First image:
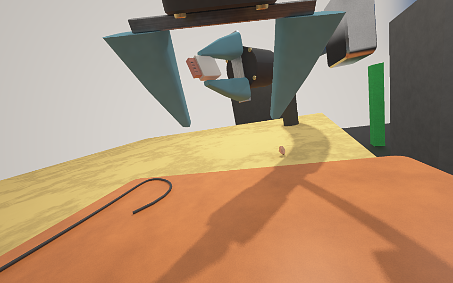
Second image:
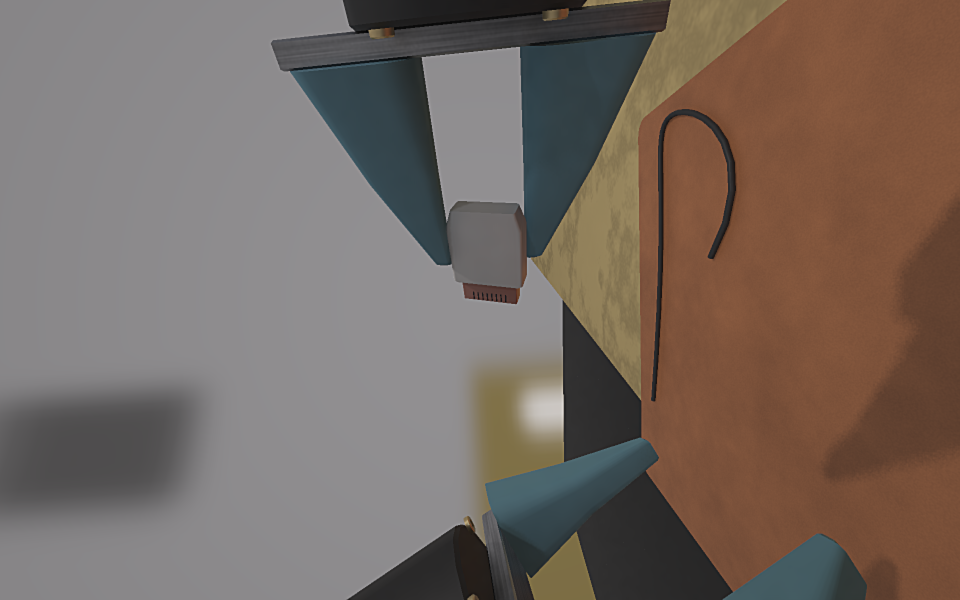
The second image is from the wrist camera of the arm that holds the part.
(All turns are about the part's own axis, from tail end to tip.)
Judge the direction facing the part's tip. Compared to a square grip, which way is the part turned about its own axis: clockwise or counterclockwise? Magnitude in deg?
18° counterclockwise

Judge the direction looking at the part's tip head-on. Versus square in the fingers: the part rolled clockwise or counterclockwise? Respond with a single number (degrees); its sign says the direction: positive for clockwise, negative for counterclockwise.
-18

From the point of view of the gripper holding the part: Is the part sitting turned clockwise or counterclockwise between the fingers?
Clockwise
